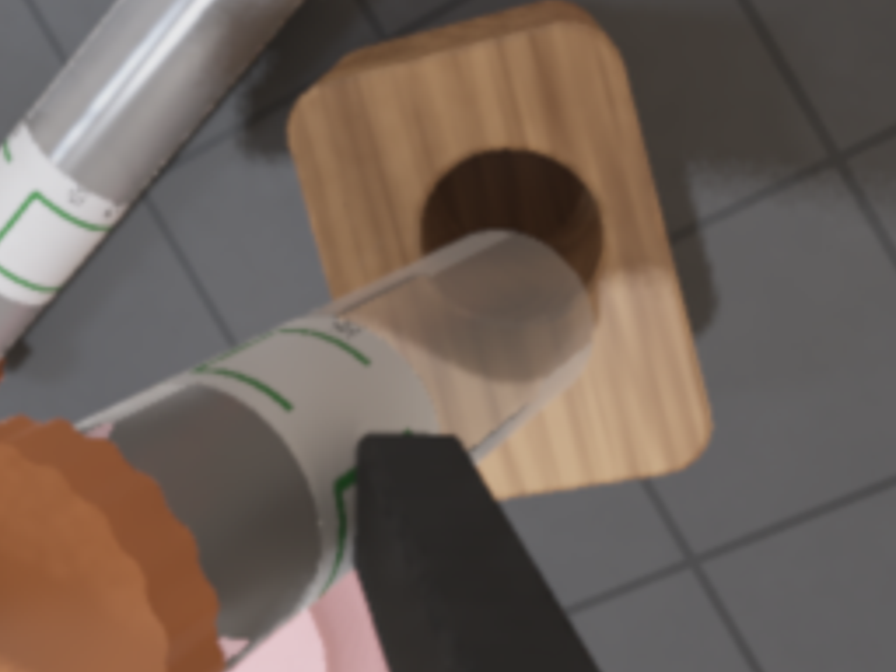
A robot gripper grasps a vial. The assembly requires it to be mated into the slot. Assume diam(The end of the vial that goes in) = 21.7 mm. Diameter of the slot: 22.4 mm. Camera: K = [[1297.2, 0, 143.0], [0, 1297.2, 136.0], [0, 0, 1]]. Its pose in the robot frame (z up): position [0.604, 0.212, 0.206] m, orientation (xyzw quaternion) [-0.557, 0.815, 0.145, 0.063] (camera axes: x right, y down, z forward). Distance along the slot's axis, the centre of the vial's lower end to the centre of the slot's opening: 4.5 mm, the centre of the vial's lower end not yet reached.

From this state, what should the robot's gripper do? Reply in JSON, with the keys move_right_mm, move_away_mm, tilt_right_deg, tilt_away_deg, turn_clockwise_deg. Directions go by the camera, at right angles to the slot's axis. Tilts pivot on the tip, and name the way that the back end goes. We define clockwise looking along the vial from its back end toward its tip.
{"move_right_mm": 0.3, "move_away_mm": -8.9, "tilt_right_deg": 21, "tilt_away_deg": 2, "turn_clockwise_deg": 0}

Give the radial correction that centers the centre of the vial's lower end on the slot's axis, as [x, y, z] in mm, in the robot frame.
[8.3, -3.2, 0.0]

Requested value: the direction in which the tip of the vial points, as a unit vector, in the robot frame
[-0.15, -0.33, -0.93]

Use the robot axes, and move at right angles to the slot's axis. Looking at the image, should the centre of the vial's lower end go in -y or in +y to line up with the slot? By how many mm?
-y, 3.2 mm

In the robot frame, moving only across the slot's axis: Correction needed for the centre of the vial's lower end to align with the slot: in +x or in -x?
+x
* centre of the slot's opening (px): (509, 236)
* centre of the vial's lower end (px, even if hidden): (508, 316)
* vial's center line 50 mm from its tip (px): (307, 445)
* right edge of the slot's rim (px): (604, 237)
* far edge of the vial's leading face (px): (508, 392)
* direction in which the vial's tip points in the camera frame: [0.60, -0.13, 0.79]
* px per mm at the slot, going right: 8.3
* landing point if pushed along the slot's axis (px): (508, 305)
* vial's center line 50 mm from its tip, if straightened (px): (509, 488)
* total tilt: 21.2°
